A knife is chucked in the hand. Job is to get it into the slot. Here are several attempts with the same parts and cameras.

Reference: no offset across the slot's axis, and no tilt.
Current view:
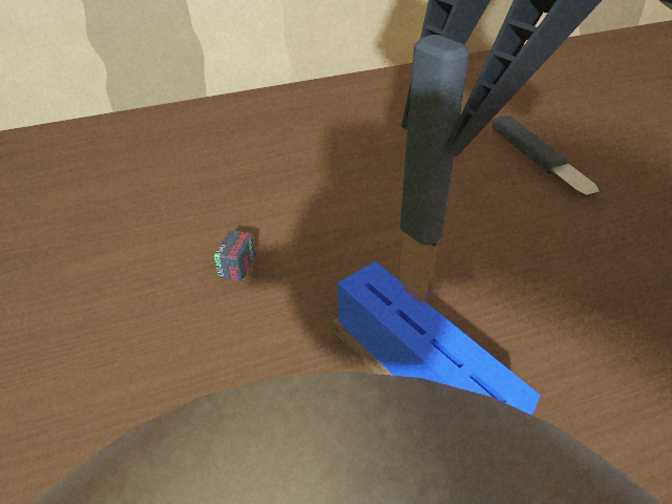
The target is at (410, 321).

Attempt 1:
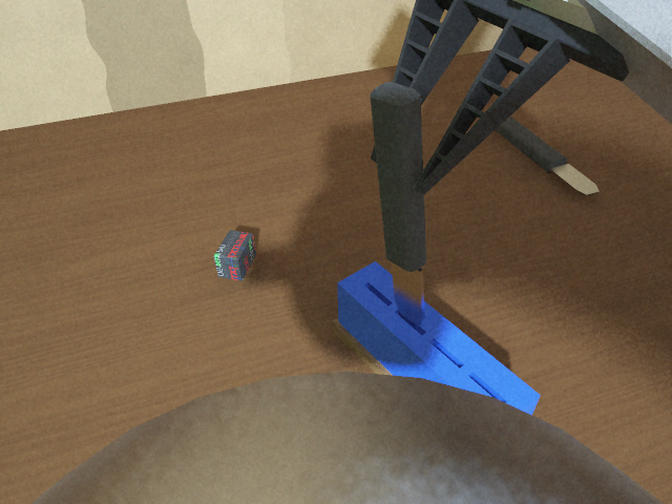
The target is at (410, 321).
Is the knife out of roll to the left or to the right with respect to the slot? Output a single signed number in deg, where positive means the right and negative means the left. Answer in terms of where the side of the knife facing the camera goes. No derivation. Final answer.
3
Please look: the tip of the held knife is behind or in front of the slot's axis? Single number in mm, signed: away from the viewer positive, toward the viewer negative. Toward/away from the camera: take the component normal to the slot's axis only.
0
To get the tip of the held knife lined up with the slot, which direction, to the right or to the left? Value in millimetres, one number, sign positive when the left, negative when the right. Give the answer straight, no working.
0
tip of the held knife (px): (410, 319)
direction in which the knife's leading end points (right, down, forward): [0.14, 0.75, 0.64]

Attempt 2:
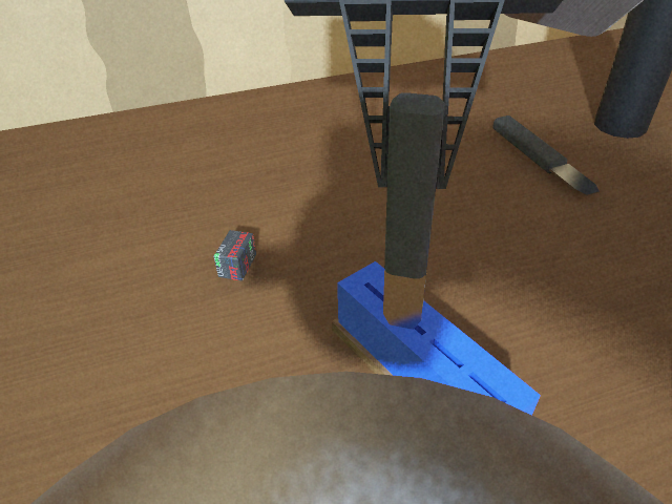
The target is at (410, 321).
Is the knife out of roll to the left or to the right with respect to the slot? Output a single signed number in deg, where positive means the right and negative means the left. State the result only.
36
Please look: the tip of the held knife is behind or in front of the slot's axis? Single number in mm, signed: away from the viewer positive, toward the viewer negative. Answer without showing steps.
-5
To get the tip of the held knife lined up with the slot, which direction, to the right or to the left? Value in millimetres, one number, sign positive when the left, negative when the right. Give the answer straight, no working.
-4
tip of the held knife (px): (401, 326)
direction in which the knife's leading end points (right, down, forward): [0.04, 0.73, 0.68]

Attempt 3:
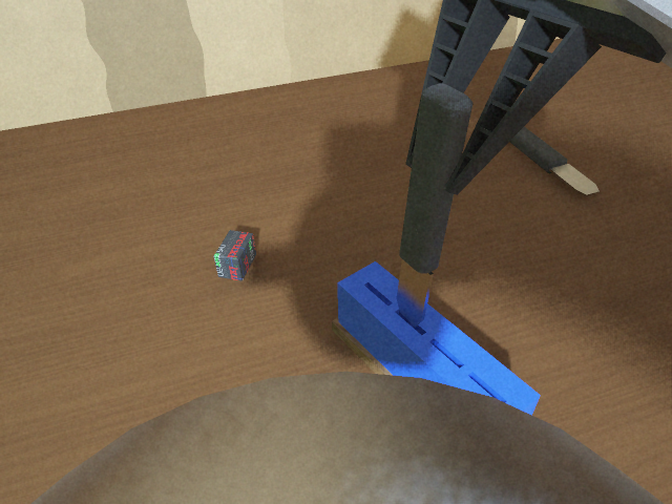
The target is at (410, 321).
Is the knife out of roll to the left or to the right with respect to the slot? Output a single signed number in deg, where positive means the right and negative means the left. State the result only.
-2
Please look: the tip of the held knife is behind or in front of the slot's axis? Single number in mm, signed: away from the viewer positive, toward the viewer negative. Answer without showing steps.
1
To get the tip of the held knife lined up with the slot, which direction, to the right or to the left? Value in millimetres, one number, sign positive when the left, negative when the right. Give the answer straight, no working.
-1
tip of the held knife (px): (408, 319)
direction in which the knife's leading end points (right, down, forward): [-0.02, 0.74, 0.67]

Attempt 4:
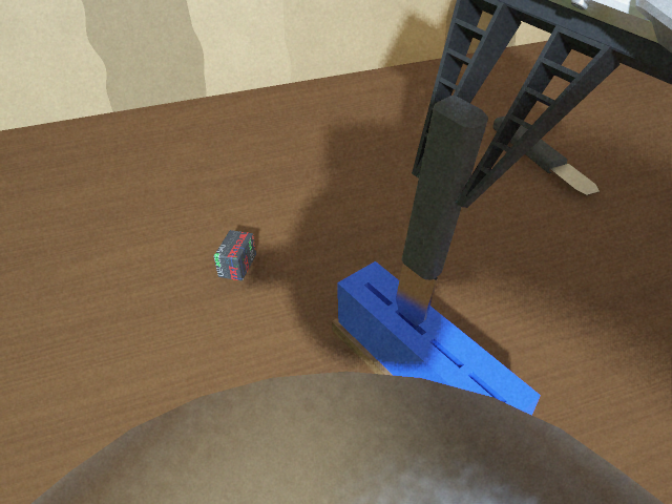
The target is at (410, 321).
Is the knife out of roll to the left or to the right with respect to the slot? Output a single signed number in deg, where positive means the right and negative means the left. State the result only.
5
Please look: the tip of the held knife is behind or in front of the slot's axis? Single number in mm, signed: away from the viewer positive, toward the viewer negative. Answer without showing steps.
1
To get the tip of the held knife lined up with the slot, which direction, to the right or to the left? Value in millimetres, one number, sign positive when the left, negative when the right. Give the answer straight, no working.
-1
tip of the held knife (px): (408, 318)
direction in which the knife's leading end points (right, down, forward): [-0.05, 0.68, 0.73]

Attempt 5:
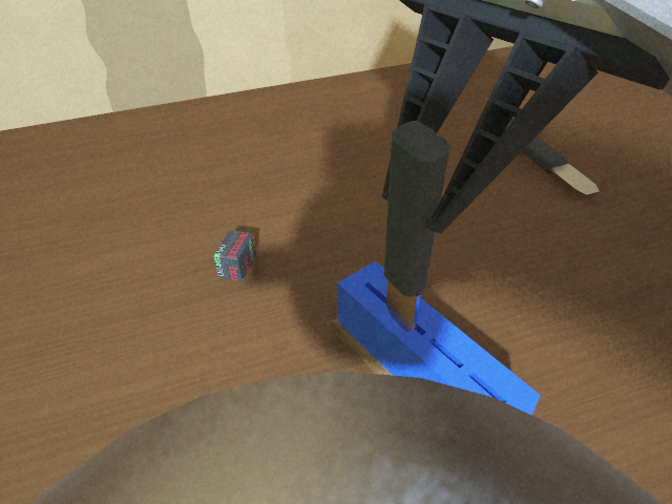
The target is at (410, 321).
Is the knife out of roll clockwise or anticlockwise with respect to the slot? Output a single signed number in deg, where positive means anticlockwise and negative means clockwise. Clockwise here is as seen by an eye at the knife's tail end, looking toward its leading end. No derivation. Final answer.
-1
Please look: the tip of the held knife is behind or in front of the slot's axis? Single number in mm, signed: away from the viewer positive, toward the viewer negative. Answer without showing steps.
-6
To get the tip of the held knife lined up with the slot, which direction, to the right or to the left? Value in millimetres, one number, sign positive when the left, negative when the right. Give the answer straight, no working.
-5
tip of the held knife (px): (399, 323)
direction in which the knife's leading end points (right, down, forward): [0.04, 0.58, 0.81]

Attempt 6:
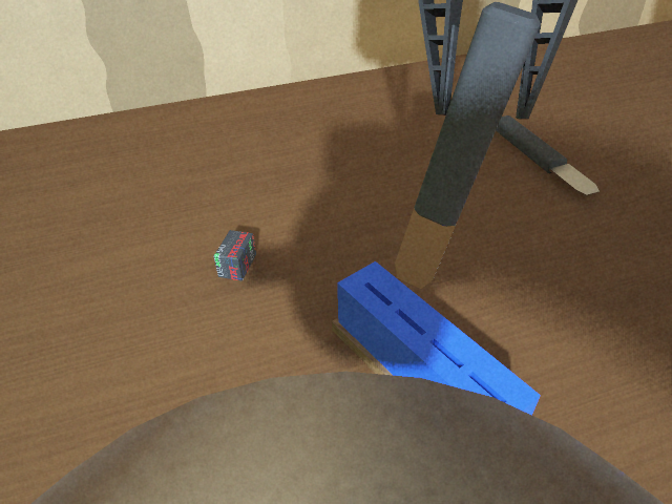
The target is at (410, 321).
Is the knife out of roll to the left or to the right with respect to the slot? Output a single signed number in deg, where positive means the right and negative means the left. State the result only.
26
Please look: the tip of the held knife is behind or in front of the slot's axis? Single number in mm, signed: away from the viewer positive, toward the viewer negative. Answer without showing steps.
-3
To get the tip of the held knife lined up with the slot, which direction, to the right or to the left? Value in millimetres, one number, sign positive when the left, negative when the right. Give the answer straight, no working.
-2
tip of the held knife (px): (409, 282)
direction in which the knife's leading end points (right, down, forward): [-0.18, 0.74, 0.65]

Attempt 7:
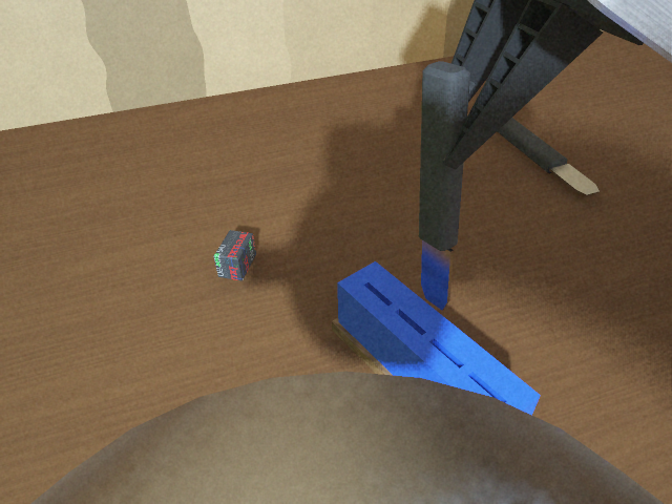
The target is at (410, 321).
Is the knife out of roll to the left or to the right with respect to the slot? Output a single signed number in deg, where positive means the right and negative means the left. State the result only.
-1
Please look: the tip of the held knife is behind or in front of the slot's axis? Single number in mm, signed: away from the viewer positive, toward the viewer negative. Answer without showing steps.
13
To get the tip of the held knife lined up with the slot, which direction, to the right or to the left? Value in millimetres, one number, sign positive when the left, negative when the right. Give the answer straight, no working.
11
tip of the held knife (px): (434, 304)
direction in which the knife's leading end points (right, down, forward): [0.07, 0.80, 0.59]
